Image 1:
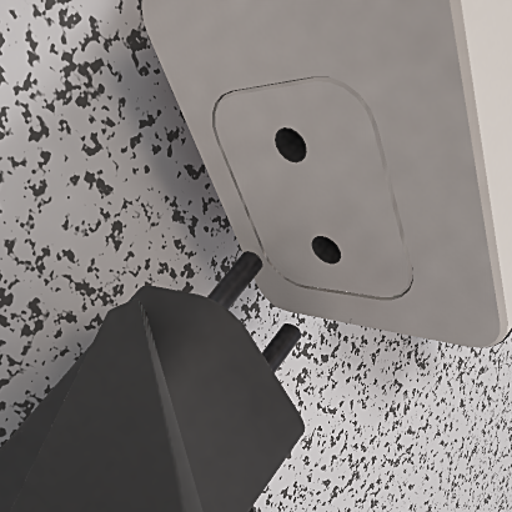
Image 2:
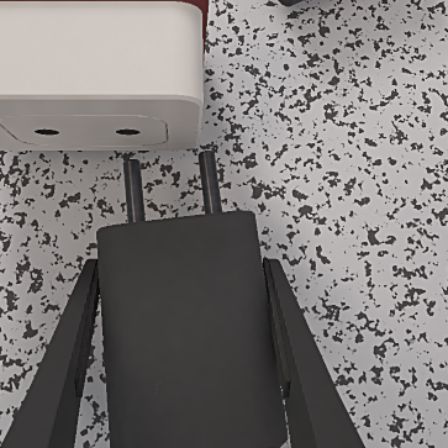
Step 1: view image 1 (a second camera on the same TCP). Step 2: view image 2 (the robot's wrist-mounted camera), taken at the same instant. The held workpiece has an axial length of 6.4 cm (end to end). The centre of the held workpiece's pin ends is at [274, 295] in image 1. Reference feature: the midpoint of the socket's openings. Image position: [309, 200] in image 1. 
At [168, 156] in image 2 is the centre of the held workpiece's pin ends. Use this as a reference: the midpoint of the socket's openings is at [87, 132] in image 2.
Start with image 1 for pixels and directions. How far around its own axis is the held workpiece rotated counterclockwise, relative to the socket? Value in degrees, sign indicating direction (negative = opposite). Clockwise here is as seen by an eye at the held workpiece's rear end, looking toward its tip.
0
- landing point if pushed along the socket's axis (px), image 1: [284, 285]
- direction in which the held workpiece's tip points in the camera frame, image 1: [0.60, -0.75, 0.27]

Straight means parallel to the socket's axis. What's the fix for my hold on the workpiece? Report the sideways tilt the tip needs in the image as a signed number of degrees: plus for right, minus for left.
5°

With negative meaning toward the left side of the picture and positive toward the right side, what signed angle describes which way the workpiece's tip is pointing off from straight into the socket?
-5°
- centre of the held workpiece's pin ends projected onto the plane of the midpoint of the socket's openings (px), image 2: [168, 144]
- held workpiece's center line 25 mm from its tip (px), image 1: [196, 395]
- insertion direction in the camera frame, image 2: [0.00, -0.95, 0.32]
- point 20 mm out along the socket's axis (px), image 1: [230, 279]
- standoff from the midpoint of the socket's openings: 3 mm

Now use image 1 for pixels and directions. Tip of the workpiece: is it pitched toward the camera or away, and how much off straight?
Toward, 4°
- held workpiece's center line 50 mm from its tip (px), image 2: [192, 373]
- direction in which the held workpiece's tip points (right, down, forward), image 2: [-0.11, -0.94, 0.33]
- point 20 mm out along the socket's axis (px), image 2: [83, 219]

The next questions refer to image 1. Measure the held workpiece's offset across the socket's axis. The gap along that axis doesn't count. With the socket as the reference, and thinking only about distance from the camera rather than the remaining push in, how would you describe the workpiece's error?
Further from the camera than the target

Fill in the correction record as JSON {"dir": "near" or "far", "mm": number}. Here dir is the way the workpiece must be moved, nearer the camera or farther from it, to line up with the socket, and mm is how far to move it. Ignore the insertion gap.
{"dir": "near", "mm": 22}

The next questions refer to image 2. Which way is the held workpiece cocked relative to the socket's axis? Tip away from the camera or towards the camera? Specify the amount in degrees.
away, 1°
